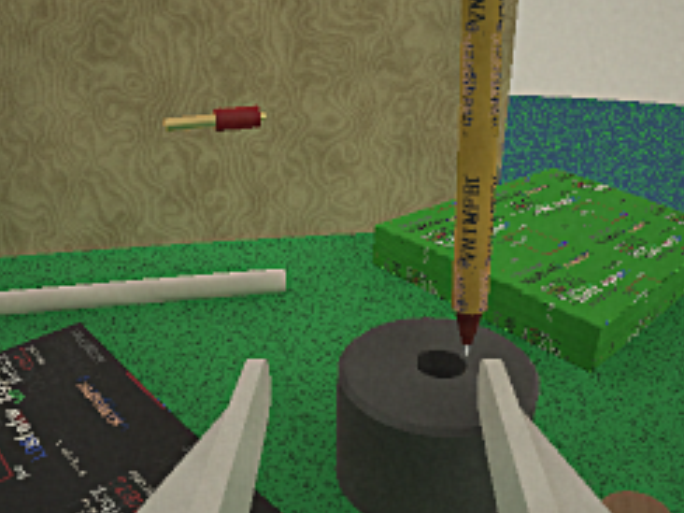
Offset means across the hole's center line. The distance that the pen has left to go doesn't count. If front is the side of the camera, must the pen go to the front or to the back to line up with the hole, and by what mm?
To the front, 3 mm.
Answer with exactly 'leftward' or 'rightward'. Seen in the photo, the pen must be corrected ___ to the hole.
leftward
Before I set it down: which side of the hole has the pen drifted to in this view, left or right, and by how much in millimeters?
Right, 6 millimeters
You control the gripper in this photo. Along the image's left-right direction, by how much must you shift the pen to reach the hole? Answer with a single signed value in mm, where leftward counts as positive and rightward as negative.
+6 mm
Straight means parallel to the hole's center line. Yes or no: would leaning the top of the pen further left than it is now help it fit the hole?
no
